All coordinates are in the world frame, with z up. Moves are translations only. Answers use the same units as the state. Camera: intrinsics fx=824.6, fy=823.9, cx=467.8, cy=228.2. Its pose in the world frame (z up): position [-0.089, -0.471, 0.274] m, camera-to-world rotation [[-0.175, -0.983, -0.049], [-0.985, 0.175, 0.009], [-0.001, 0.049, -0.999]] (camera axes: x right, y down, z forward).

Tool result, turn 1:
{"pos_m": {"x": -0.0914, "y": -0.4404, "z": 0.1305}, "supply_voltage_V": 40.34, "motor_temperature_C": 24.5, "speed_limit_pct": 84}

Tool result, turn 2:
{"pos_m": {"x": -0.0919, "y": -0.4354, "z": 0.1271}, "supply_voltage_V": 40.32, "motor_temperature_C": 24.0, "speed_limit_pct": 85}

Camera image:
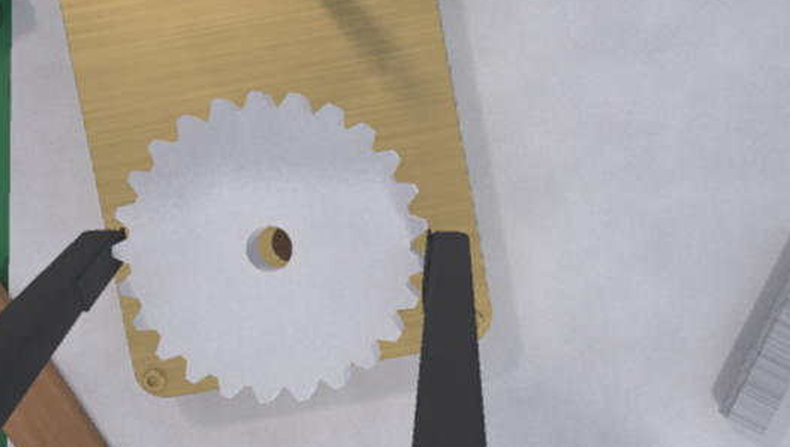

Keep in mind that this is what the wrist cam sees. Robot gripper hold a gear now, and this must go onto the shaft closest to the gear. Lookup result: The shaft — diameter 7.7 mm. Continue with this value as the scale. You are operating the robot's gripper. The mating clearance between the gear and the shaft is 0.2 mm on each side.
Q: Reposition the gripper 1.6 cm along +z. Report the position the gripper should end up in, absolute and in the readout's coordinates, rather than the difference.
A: {"x": -0.0919, "y": -0.4354, "z": 0.1431}
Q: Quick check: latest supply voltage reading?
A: 40.32 V
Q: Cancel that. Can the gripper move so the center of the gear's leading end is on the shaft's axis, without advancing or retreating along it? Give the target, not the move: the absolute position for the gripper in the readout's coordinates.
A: {"x": -0.0920, "y": -0.4354, "z": 0.1271}
